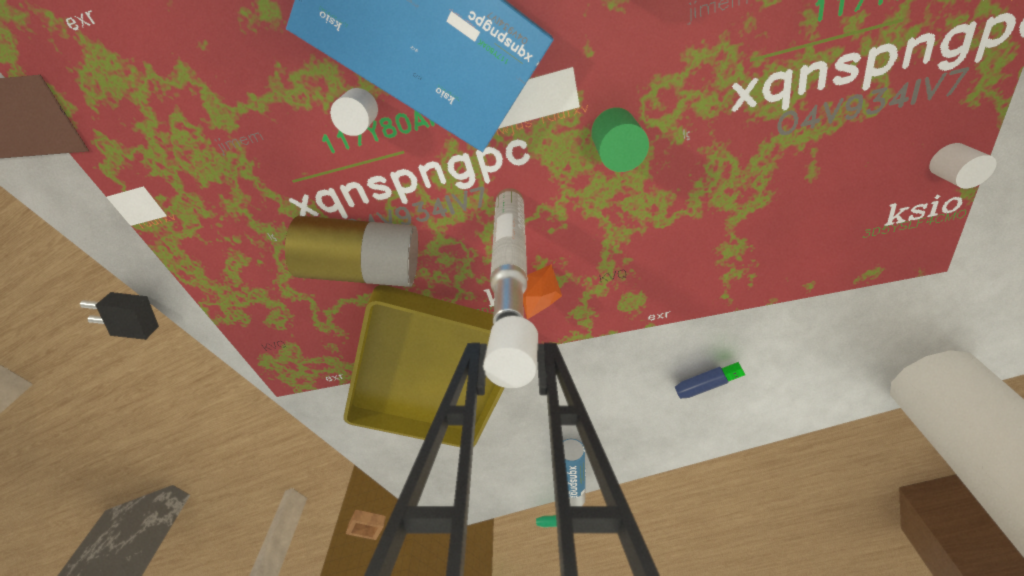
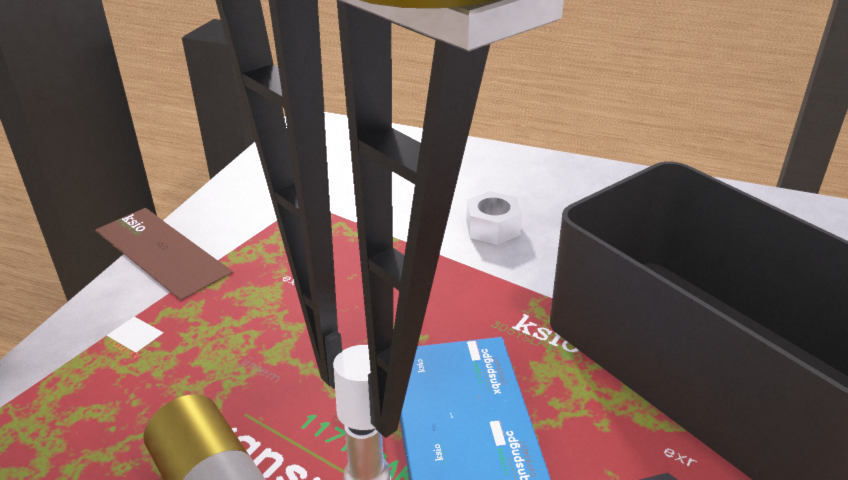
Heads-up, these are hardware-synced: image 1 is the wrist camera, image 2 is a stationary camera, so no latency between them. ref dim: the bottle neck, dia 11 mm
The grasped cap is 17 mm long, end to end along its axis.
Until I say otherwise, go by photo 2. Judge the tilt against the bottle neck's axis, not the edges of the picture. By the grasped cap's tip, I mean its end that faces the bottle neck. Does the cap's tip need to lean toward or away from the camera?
It needs to lean away from the camera.
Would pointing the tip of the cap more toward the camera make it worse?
Yes
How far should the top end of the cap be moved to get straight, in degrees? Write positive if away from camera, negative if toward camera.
-7°
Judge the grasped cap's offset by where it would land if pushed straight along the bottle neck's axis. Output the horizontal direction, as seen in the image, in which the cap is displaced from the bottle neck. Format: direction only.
right
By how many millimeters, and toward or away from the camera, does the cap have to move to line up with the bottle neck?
1.8 mm away from the camera.
